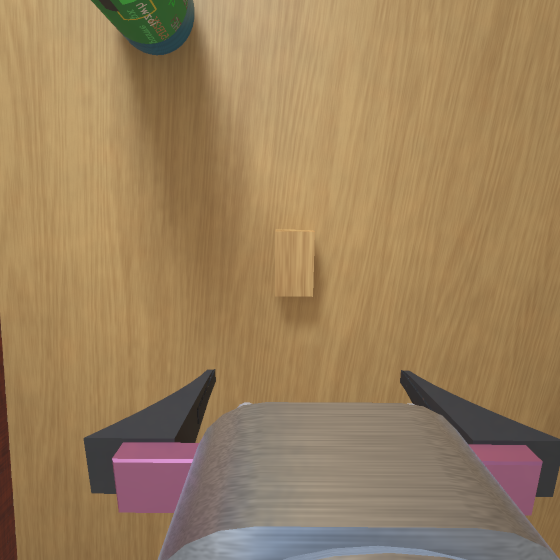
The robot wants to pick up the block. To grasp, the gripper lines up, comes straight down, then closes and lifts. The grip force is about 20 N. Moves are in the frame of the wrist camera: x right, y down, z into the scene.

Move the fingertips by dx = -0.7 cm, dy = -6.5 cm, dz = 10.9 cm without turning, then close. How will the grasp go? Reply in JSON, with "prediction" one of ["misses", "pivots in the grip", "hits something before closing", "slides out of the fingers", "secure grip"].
{"prediction": "secure grip"}
